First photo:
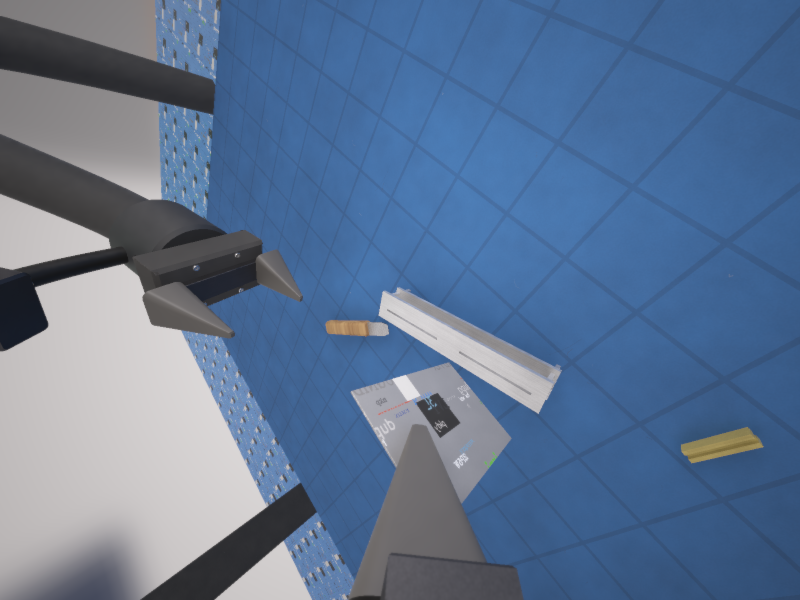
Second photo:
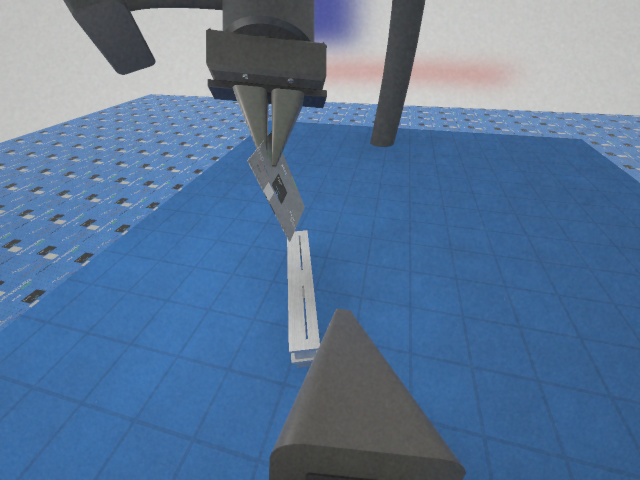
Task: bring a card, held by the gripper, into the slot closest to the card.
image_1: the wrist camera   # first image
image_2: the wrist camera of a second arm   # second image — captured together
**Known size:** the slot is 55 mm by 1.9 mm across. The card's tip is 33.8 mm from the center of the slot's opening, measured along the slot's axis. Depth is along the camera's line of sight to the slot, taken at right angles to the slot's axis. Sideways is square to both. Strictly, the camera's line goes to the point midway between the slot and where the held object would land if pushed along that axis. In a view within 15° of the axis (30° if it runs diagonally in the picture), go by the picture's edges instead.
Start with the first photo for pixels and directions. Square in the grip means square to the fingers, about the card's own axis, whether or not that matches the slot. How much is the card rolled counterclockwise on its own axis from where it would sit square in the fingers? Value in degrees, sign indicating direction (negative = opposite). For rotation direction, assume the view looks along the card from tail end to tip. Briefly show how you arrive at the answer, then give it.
Across its tip, its midline runs from (450, 364) to (509, 436)
Square in the fingers, that would run from (442, 375) to (518, 425)
So it's rolled about 20° clockwise
Final answer: -20

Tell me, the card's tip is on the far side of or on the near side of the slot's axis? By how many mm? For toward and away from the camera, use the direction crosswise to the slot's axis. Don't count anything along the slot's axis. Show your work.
The first photo: tip at (477, 398), slot at (492, 371)
The second photo: tip at (297, 223), slot at (300, 251)
Let g be the gap along the axis, d the offset away from the first photo's camera, and s the offset downward in the first photo
s ≈ 5.4 mm
In the first photo it looks 17.2 mm out along the axis: 0.56 g + 0.83 d - 0.02 s = 17.2
In the second photo it looks 28.7 mm out along the axis: 0.73 g - 0.24 d + 0.64 s = 28.7
Solving: g = 33.9 mm, d = -2.0 mm
Final answer: near side, 2.0 mm

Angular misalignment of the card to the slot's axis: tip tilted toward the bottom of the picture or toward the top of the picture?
down

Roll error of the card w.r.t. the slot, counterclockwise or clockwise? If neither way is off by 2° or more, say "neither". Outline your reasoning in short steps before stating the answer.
Across its tip, its midline runs from (450, 364) to (509, 436)
Matched to the slot, that would run from (442, 375) to (518, 425)
So it's rolled about 20° clockwise
Final answer: clockwise

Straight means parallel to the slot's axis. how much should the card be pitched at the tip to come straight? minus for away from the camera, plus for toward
+14°
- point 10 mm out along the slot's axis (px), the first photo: (486, 377)
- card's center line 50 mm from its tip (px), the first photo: (437, 423)
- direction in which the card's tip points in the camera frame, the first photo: [0.56, 0.05, 0.83]
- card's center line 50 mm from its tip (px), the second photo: (278, 181)
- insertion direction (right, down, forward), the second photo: [0.02, 0.75, 0.66]
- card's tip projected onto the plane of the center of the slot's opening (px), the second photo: (300, 248)
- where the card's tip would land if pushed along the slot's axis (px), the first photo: (500, 375)
